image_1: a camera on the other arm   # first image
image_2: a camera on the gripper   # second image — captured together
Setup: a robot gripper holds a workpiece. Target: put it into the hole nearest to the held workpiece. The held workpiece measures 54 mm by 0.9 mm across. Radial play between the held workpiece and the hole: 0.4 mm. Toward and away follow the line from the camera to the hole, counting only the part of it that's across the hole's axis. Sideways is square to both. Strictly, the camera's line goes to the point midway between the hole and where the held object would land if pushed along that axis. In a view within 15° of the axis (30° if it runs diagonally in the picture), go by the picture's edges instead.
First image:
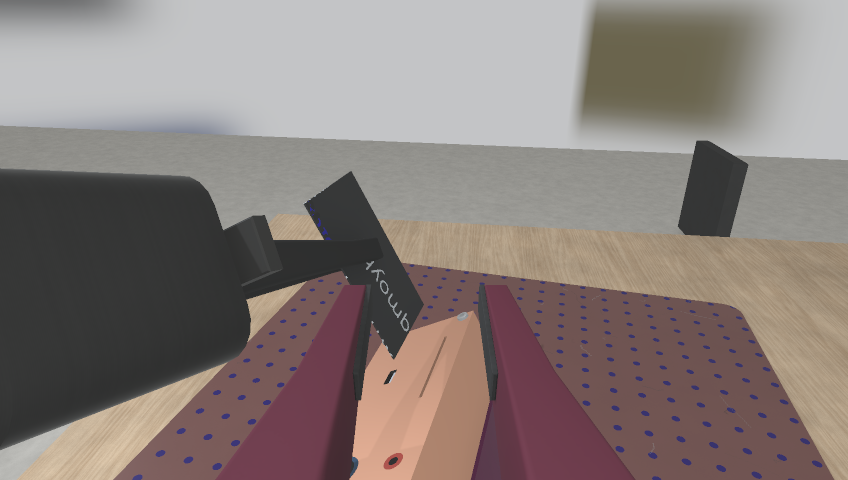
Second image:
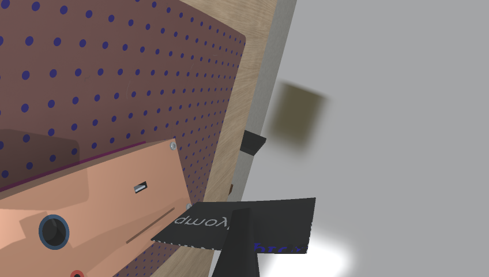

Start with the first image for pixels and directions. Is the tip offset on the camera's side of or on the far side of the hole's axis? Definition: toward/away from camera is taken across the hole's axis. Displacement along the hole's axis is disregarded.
Far side

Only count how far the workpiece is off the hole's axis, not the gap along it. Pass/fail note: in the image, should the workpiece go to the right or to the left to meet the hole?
To the right
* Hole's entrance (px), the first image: (434, 364)
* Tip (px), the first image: (409, 329)
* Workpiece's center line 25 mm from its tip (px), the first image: (387, 290)
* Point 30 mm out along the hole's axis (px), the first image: (408, 317)
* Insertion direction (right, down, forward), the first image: [0.45, 0.86, 0.23]
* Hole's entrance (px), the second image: (152, 223)
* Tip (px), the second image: (176, 219)
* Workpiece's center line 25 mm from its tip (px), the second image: (208, 221)
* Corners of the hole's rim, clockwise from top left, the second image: (126, 241), (173, 207), (174, 209), (127, 243)
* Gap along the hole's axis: 21.8 mm
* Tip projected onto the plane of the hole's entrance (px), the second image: (153, 216)
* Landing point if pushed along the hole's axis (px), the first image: (428, 363)
